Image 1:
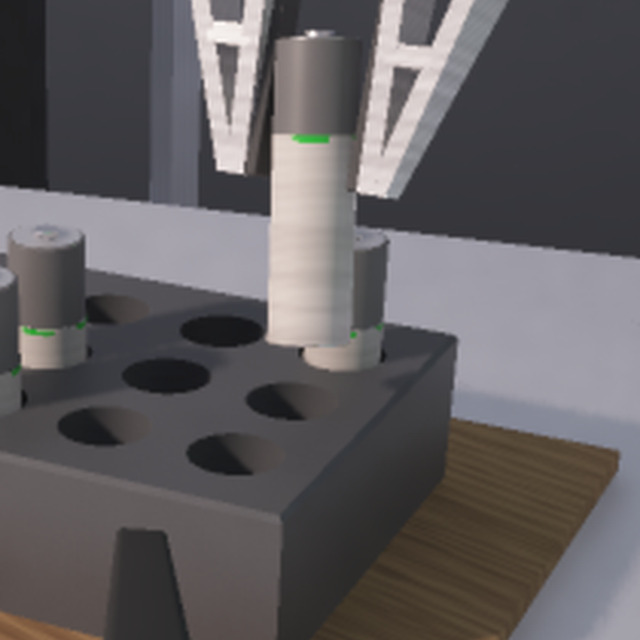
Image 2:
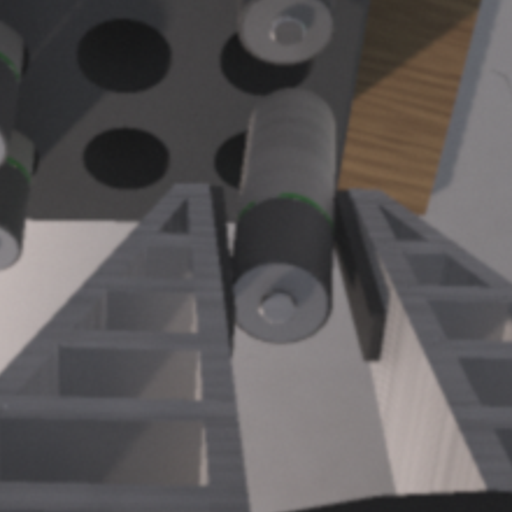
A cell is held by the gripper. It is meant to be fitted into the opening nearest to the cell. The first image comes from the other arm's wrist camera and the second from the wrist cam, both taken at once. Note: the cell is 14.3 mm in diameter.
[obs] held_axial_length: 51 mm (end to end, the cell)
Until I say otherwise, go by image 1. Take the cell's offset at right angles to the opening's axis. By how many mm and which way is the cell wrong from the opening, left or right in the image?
2.4 mm right

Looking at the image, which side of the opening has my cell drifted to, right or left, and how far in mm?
Right, 2.4 mm

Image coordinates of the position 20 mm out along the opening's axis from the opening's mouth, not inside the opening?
(297, 293)

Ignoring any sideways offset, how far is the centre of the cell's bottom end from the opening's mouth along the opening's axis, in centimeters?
1.29 cm

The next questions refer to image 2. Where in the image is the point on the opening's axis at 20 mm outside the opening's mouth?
(273, 139)

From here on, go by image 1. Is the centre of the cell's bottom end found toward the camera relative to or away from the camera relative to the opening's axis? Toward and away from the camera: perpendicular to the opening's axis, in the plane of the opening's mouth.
toward

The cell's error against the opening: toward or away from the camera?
Toward

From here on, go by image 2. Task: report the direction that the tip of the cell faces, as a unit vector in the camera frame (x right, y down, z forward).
[0.10, -0.55, 0.83]

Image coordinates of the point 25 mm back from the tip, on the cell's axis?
(286, 204)

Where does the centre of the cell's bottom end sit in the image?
(292, 125)

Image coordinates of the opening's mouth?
(267, 60)

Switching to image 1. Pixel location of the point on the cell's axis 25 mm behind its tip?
(313, 194)

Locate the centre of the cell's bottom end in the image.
(308, 343)

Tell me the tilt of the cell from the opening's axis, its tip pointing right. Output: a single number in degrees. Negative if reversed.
1

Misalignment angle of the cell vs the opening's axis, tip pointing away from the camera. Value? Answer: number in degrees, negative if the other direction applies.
-16

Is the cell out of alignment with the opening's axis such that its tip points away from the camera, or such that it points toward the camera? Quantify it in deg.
16° toward

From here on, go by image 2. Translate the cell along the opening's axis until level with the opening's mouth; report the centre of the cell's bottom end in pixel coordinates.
(287, 75)

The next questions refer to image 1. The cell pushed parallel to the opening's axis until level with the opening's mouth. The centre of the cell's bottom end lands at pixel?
(304, 412)

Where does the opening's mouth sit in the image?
(291, 401)

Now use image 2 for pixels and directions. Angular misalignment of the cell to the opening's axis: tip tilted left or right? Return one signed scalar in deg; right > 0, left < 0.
5

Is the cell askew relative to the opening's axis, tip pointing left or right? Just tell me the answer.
right

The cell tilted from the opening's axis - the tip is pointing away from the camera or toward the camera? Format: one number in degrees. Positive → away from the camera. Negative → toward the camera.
15

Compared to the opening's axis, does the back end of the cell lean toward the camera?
yes
